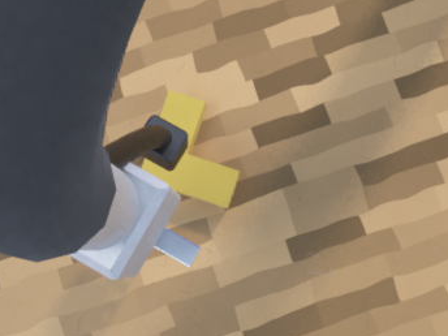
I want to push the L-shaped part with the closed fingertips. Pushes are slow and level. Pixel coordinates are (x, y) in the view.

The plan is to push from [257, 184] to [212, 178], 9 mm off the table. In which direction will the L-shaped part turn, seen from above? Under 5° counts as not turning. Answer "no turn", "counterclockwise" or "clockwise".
clockwise
